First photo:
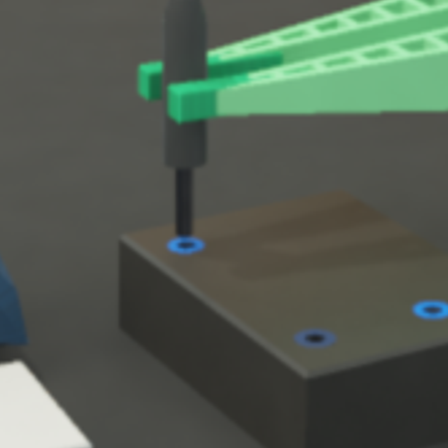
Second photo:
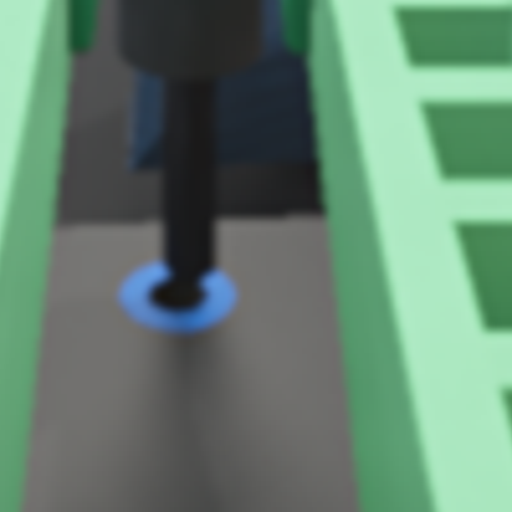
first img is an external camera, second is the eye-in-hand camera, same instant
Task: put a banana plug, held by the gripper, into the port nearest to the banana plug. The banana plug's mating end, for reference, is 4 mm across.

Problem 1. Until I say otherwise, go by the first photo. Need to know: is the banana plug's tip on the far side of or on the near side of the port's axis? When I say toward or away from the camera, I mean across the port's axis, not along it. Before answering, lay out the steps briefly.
The first photo: tip at (184, 236), port at (186, 245)
The second photo: tip at (190, 272), port at (177, 295)
Let g be the gap along the axis, d the offset away from the first photo's camera, and s the offset to the right in the first photo
s ≈ -0.3 mm
In the first photo it looks 2.1 mm out along the axis: 0.93 g + 0.37 d = 2.1
In the second photo it looks 0.9 mm across the axis (right is positive): 0.91 d - 0.41 s = 0.9
Solving: g = 1.9 mm, d = 0.9 mm
So: Far side
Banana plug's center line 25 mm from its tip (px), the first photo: (184, 132)
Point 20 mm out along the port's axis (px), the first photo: (186, 162)
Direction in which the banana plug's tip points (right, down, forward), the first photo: [-0.02, 0.98, 0.19]
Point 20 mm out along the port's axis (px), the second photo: (177, 42)
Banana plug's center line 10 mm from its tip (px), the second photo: (190, 147)
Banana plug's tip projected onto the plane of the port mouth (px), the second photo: (190, 295)
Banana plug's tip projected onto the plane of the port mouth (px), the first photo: (184, 244)
